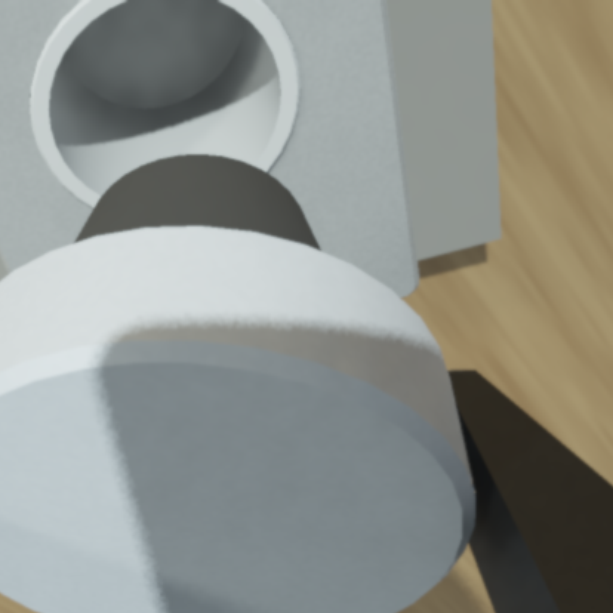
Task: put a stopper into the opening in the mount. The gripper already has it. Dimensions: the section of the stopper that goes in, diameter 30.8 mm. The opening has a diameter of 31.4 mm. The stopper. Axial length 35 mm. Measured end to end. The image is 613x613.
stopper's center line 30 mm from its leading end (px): (182, 479)
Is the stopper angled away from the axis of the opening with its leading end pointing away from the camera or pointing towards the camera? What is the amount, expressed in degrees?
towards, 5°
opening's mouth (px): (163, 110)
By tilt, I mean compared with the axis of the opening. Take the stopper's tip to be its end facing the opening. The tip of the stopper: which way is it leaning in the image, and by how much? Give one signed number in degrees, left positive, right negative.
-8°
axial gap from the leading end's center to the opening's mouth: 33 mm
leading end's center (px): (194, 246)
